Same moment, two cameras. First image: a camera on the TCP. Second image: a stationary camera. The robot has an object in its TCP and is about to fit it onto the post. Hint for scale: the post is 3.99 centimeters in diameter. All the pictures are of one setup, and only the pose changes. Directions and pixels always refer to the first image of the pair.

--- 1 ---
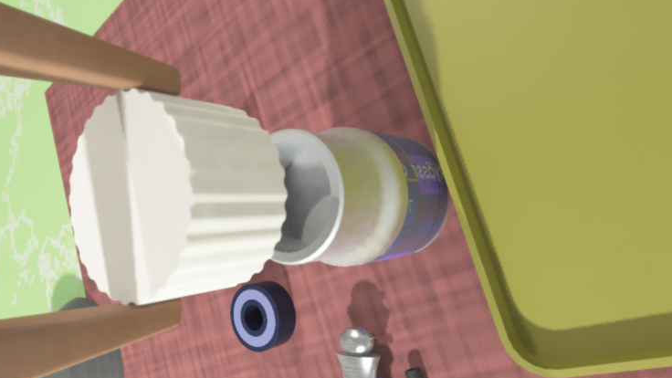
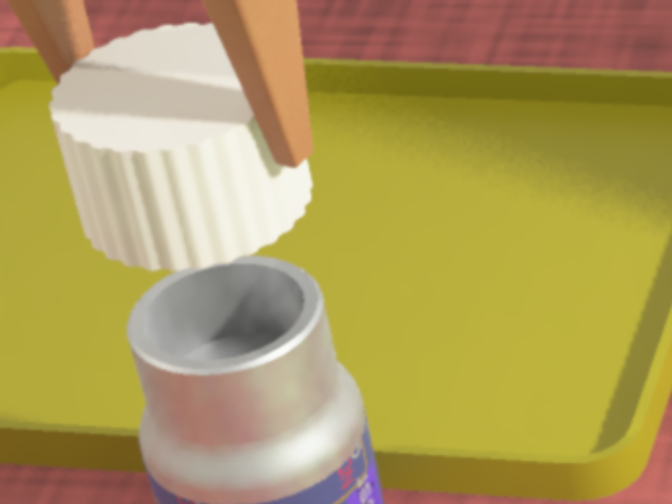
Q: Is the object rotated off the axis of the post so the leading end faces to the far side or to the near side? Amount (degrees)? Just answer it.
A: 0 degrees
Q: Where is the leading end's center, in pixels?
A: (217, 197)
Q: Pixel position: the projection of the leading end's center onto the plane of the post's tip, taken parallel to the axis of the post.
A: (284, 196)

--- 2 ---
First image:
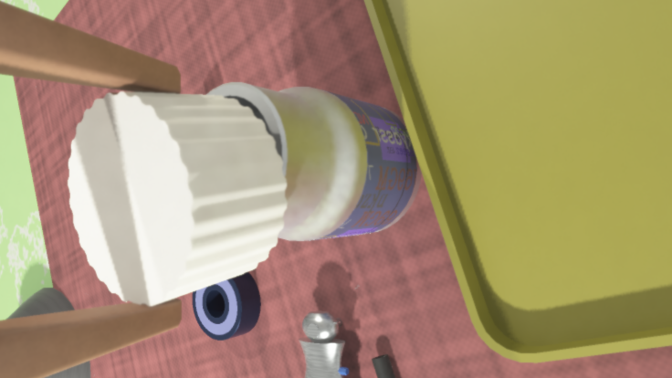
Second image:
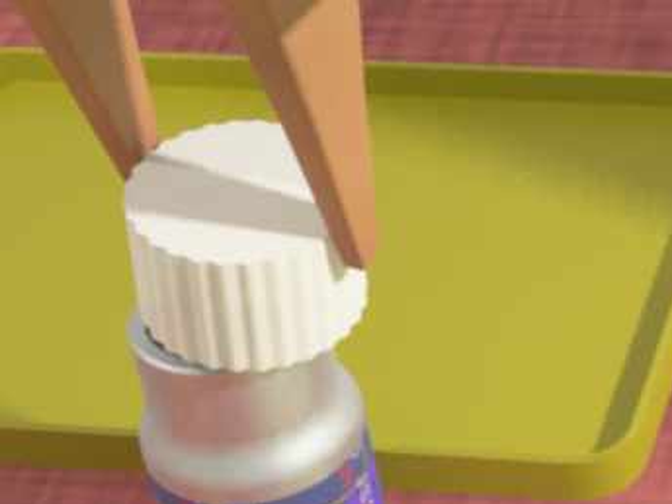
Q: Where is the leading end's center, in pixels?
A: (217, 187)
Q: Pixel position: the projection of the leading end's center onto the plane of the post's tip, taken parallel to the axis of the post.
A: (230, 187)

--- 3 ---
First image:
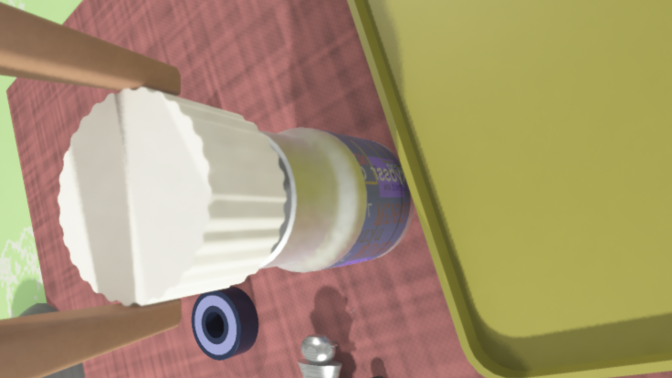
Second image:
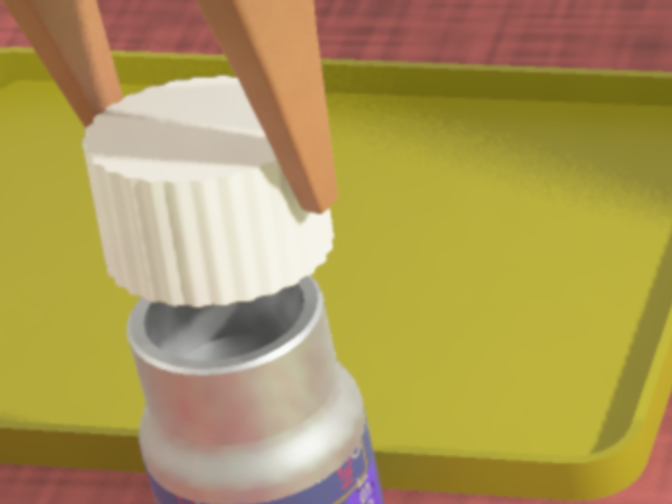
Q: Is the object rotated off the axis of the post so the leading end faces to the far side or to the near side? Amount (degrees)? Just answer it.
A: 6 degrees to the far side
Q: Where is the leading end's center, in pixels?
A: (210, 199)
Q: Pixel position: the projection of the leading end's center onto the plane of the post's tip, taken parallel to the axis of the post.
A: (245, 199)

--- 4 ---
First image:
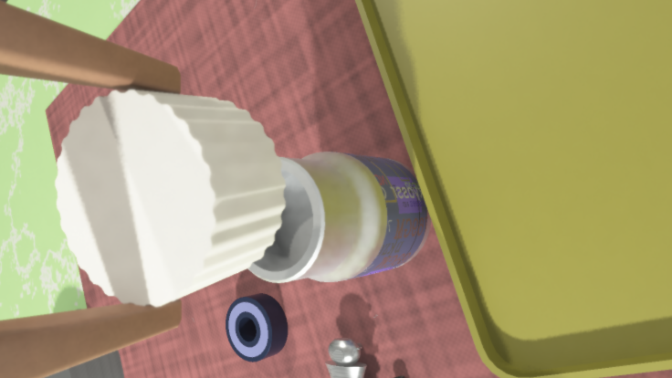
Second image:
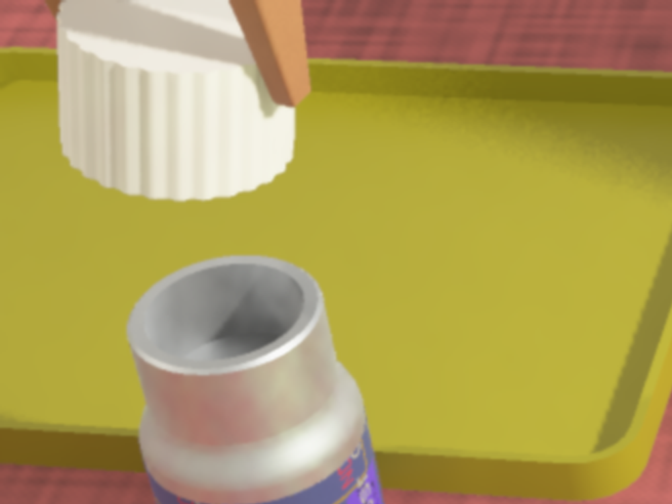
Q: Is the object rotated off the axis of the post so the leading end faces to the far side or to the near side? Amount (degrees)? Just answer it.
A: 10 degrees to the far side
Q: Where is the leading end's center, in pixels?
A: (207, 188)
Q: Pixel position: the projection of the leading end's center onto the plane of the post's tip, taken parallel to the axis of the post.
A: (290, 189)

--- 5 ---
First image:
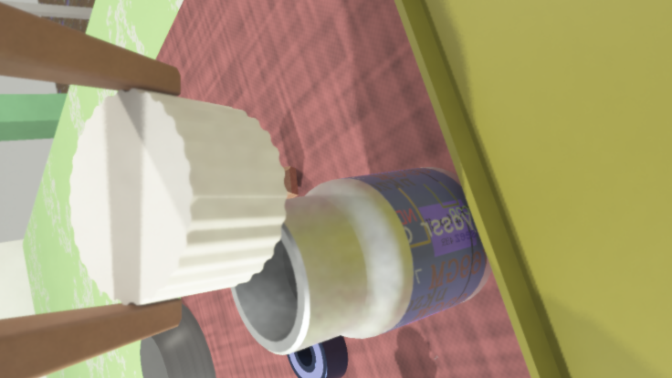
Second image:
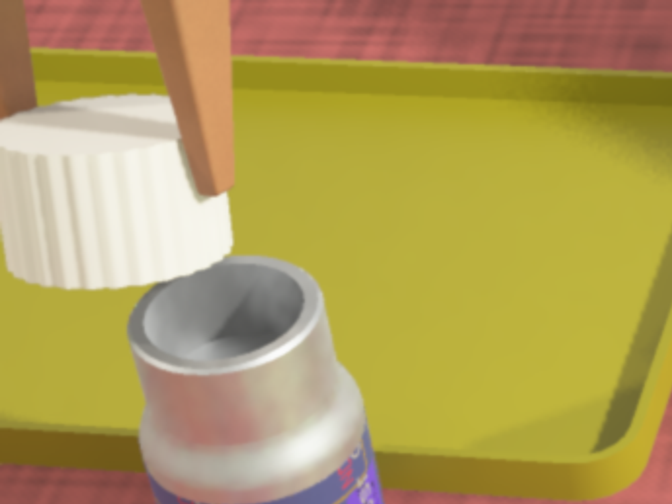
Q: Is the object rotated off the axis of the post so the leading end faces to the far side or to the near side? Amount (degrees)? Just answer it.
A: 17 degrees to the far side
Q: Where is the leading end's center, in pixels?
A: (217, 197)
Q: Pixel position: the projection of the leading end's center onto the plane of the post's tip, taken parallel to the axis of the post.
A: (248, 192)

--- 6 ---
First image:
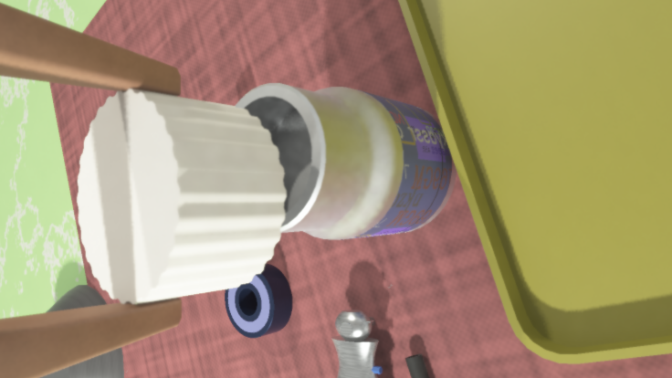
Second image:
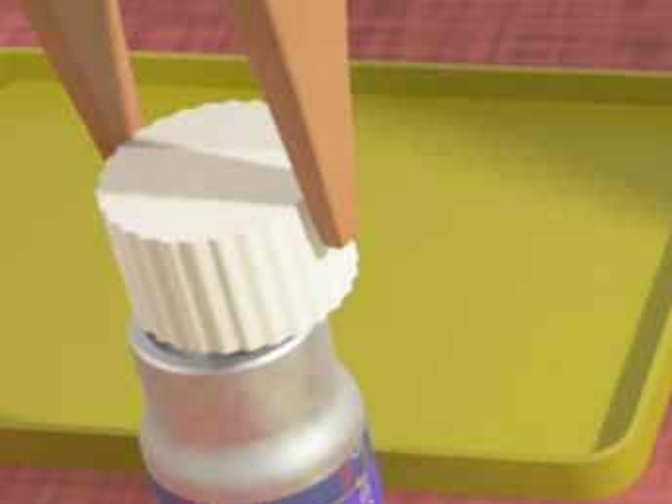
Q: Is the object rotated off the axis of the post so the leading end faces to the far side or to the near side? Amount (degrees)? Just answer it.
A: 3 degrees to the near side
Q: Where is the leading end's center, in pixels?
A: (222, 196)
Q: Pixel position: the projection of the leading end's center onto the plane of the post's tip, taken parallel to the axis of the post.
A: (258, 196)
